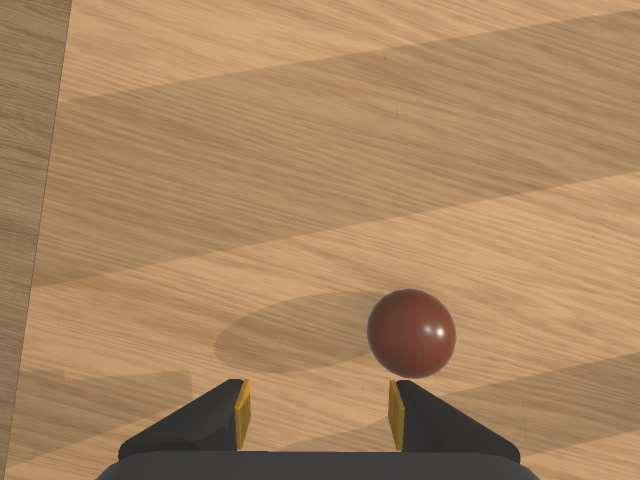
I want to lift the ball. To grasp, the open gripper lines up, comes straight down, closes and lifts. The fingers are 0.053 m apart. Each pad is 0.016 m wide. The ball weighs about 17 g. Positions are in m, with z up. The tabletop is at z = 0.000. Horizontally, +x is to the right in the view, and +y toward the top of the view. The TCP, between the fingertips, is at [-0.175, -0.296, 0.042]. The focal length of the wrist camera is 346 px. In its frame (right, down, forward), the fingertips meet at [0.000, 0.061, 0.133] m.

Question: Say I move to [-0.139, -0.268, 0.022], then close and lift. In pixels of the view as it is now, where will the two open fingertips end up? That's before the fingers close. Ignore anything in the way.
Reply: [342, 309] and [466, 310]

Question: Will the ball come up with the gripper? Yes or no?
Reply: Yes

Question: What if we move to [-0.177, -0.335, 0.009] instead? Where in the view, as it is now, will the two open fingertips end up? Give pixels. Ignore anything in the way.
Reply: [262, 425] and [368, 426]

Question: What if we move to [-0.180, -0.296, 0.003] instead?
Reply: [256, 347] and [363, 348]
